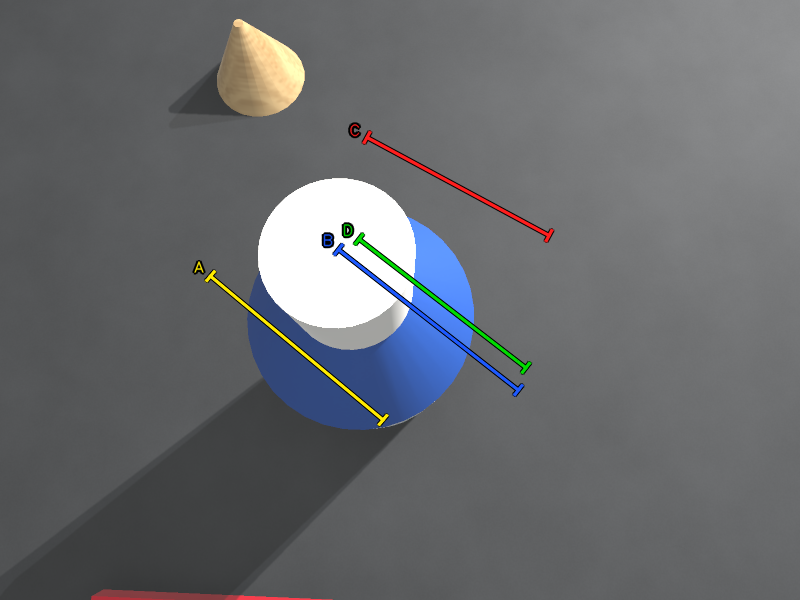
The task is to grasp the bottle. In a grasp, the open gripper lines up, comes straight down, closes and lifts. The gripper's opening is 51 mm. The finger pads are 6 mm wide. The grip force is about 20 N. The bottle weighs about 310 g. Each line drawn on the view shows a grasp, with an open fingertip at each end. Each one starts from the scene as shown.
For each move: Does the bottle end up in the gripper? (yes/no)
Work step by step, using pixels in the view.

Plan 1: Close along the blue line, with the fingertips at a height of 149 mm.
Open fingertips: (338, 249) and (518, 390)
Way in: a finger hits the bottle at (329, 192).
Answer: no

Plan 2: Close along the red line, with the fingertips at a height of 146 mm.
Open fingertips: (367, 137) and (549, 235)
Way in: clear.
Between the pads: nothing. They close 18 mm to the side of it.
Answer: no
